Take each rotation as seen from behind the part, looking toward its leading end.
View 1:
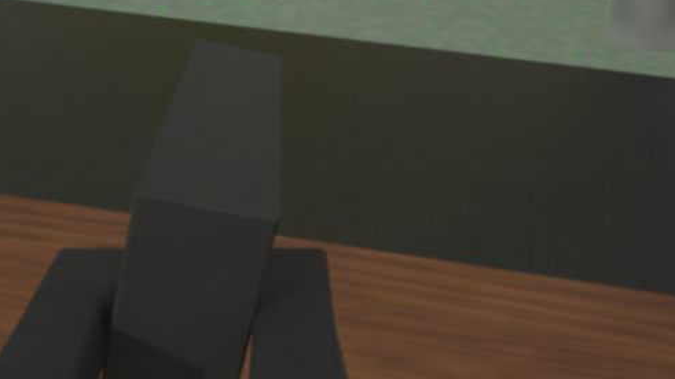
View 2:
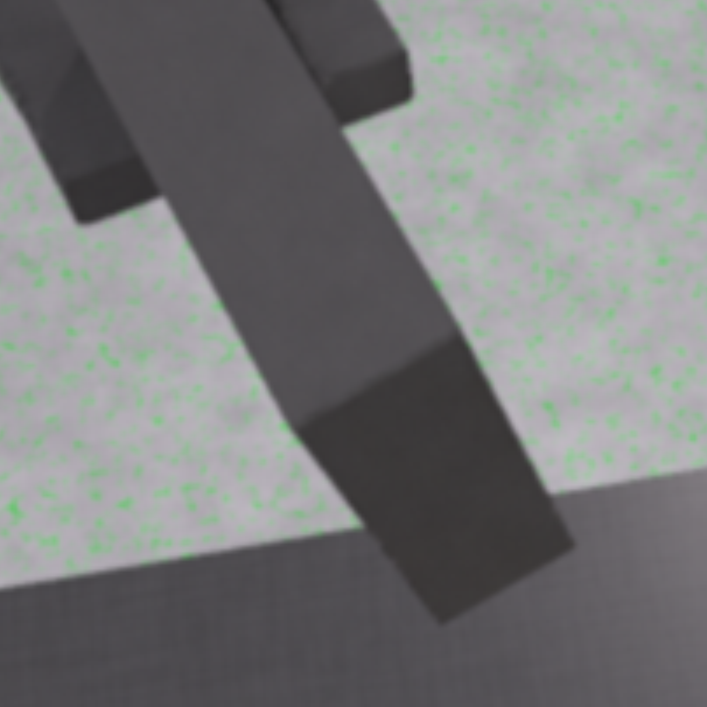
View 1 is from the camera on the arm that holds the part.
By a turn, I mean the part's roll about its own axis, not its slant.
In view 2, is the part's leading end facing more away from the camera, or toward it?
toward
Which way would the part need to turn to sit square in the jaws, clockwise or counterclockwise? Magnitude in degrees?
counterclockwise, 12 deg
